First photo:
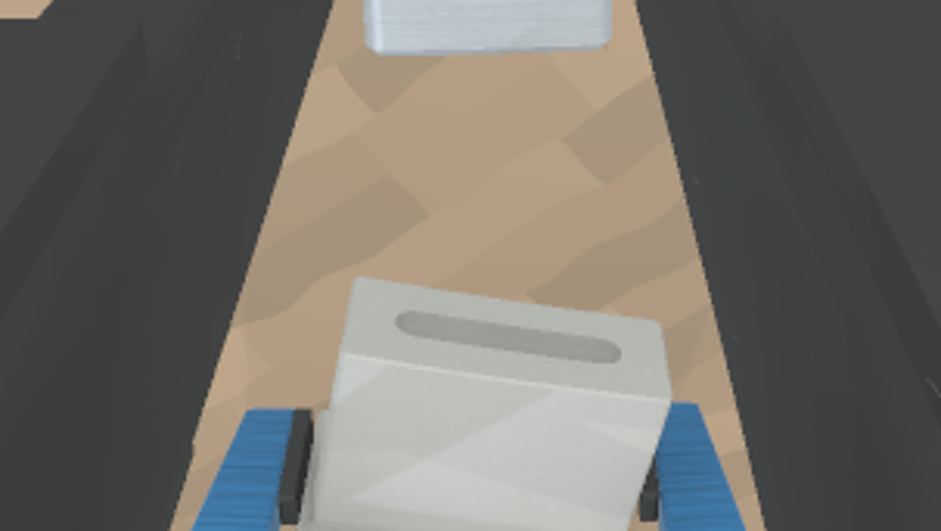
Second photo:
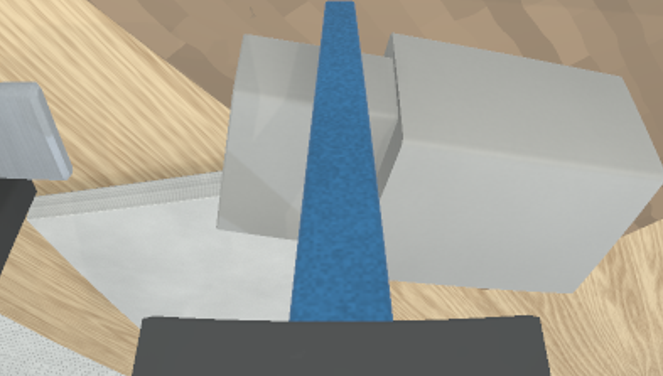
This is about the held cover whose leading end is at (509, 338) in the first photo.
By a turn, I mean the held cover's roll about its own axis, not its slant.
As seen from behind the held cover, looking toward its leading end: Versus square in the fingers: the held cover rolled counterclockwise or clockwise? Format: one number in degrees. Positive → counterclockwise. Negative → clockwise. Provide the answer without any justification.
0
